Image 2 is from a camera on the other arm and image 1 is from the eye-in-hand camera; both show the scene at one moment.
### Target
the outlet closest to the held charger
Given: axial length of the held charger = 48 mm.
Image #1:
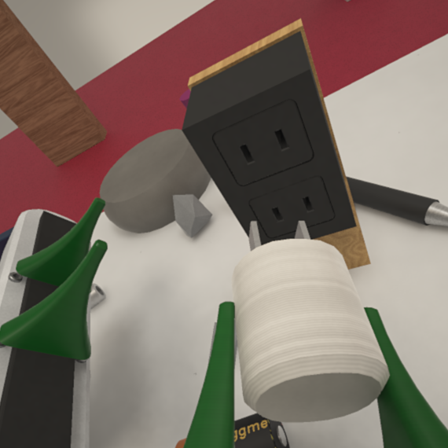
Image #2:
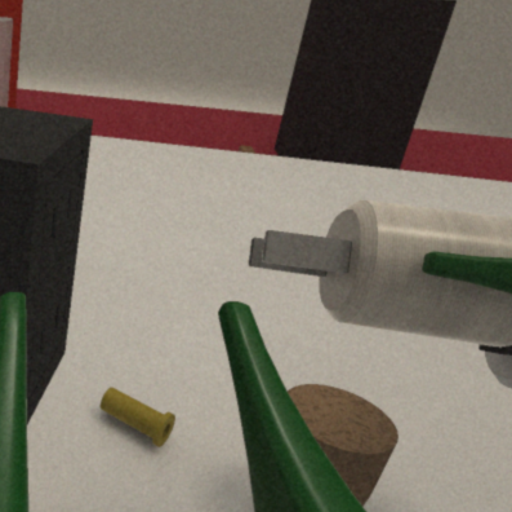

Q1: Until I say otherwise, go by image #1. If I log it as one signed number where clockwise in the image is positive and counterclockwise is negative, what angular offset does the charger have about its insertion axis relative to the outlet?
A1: 28.7°

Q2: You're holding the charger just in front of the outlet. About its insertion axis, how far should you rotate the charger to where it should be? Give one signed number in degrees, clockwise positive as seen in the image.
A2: -28.7°

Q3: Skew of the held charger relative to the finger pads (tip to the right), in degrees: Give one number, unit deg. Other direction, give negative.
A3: -5.1

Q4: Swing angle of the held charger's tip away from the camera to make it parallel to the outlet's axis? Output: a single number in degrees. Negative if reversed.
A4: -2.7

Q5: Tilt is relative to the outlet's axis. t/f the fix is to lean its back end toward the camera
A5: false

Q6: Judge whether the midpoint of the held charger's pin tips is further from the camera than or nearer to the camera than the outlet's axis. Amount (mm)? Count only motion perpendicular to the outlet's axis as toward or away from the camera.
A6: 0 mm
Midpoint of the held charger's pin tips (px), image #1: (275, 229)
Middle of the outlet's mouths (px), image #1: (263, 147)
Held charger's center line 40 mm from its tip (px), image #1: (308, 362)
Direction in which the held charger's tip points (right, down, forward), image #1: [-0.07, -0.74, 0.67]
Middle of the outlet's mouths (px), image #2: (62, 214)
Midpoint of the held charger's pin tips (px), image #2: (256, 248)
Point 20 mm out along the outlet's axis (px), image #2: (152, 231)
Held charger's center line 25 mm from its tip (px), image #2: (388, 267)
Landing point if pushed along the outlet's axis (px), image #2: (64, 212)
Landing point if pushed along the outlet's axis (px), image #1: (270, 145)

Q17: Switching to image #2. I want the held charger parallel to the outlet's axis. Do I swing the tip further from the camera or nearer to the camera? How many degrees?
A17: Further, 6.5°

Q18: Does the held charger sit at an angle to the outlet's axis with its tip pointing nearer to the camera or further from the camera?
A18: Nearer
